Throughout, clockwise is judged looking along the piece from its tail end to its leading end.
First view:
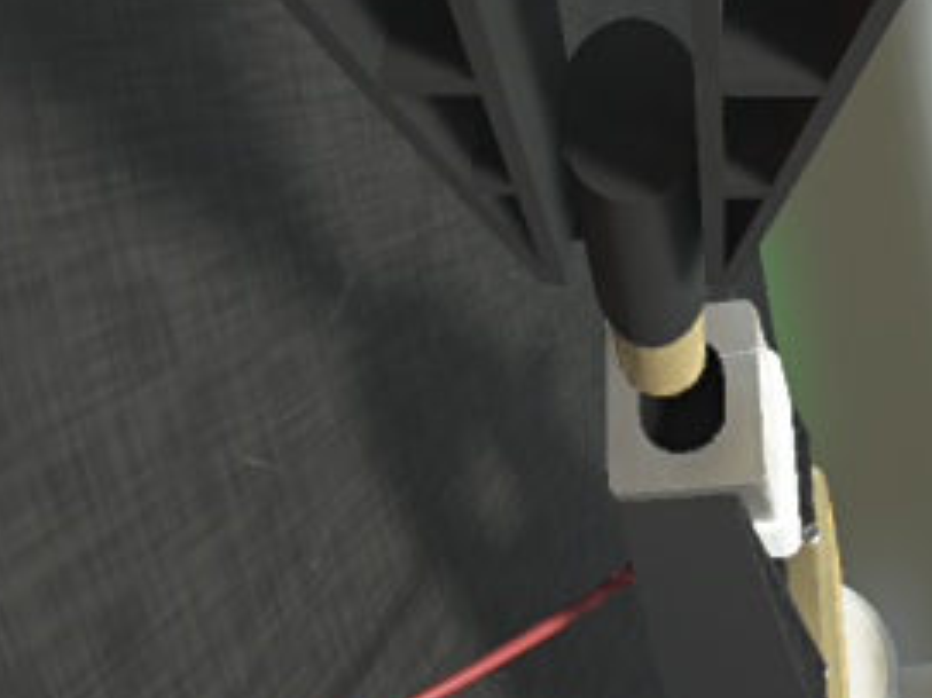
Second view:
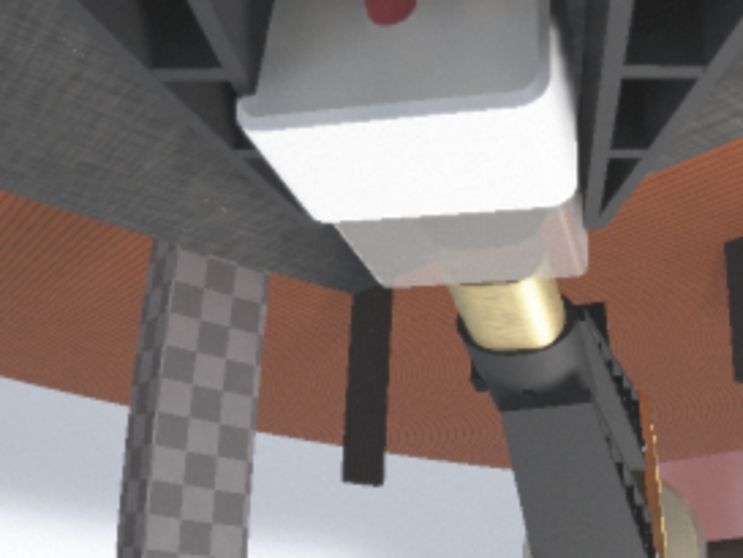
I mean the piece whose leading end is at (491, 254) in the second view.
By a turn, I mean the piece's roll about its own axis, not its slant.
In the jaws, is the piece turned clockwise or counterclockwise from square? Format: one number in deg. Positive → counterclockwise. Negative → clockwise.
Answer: +4
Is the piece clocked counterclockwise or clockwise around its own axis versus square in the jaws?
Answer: counterclockwise
